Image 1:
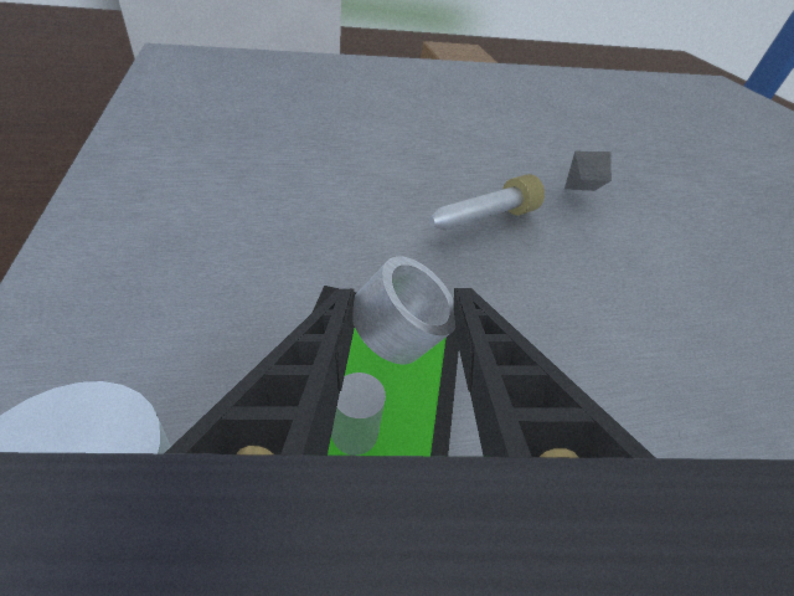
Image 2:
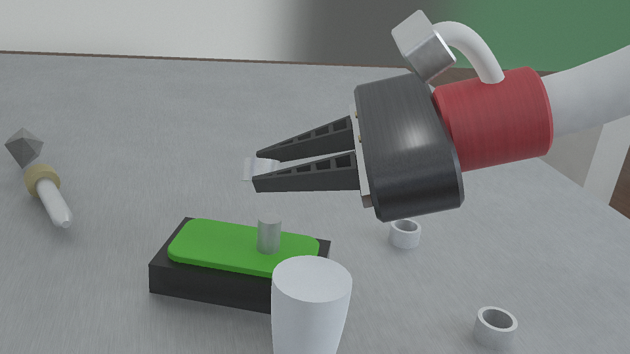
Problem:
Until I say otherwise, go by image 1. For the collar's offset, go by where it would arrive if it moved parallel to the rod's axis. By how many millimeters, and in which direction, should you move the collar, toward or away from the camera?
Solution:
9.8 mm toward the camera
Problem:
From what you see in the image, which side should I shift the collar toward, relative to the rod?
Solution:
The left
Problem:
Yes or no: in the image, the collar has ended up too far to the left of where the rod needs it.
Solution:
No
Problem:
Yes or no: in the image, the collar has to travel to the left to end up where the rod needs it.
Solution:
Yes
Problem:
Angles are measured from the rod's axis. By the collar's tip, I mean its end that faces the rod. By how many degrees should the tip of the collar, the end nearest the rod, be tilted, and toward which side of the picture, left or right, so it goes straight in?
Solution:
29° to the right
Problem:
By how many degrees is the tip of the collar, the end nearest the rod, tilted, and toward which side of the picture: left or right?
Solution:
29° to the left
